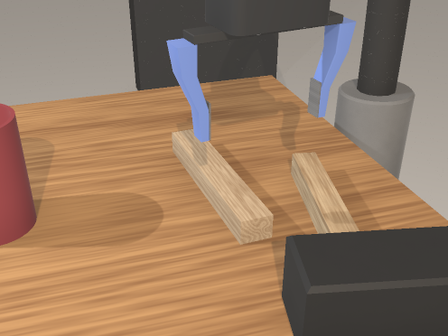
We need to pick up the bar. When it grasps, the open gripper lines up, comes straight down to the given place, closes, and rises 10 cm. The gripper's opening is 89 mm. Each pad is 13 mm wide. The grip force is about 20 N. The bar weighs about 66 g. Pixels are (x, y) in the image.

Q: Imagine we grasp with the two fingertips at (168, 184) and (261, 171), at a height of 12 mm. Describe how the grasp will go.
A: It's held firmly, and lifts cleanly.
